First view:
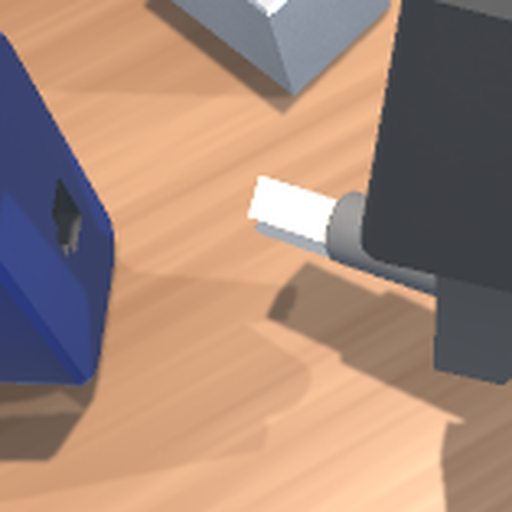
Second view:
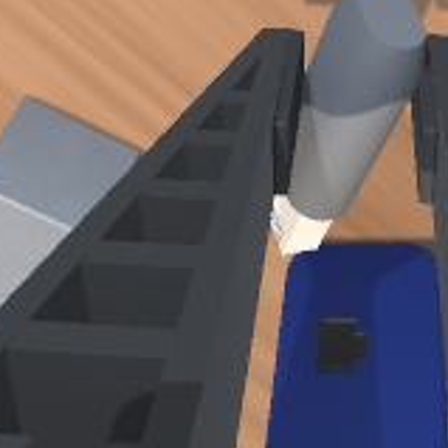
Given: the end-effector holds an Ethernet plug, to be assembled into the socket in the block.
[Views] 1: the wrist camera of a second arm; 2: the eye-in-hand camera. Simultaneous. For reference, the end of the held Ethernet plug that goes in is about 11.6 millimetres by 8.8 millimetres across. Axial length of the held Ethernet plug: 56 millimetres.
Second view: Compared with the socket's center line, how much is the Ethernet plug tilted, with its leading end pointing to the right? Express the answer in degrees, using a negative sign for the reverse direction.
-20
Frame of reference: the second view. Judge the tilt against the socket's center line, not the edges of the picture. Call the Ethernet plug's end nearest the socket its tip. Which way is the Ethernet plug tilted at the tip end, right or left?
Left
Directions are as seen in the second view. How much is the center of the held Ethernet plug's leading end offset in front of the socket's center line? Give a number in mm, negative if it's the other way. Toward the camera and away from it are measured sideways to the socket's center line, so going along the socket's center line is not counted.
-3.7
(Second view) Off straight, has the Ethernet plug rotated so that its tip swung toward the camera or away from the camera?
Away from the camera
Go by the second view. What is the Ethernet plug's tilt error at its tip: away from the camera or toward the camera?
The tip is off by 15° away from the camera.
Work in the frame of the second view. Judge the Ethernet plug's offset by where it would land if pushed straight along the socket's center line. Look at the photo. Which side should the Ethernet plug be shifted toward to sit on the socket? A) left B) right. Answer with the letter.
B
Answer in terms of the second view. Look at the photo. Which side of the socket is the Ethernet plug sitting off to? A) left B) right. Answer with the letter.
A
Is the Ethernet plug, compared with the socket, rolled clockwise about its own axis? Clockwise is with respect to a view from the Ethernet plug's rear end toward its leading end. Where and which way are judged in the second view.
no
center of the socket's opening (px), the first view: [67, 215]
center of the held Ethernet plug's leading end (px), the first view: [271, 200]
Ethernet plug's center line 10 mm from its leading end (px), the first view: [325, 219]
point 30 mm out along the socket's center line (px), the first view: [258, 222]
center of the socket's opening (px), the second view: [335, 345]
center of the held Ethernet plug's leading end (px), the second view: [289, 222]
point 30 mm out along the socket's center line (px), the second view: [319, 238]
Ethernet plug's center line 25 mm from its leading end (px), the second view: [328, 141]
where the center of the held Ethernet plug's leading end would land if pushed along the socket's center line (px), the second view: [309, 333]
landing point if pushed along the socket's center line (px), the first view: [76, 193]
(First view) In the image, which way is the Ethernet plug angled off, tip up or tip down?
Tip up
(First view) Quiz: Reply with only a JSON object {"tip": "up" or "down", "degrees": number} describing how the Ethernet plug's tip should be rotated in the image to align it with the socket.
{"tip": "down", "degrees": 15}
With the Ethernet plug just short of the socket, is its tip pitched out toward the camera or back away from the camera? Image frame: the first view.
Back away from the camera
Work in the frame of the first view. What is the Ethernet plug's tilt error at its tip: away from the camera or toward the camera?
The tip is off by 20° away from the camera.
